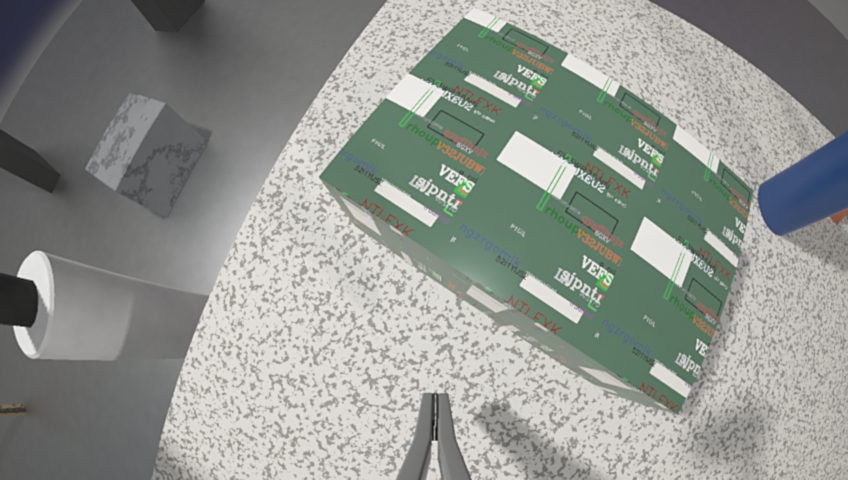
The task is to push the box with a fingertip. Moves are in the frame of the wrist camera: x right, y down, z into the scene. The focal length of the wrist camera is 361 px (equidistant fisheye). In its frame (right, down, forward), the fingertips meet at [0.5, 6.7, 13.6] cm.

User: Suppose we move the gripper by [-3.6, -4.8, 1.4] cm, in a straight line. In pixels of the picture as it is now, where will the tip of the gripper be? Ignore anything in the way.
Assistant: [350, 283]

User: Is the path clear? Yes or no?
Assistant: Yes
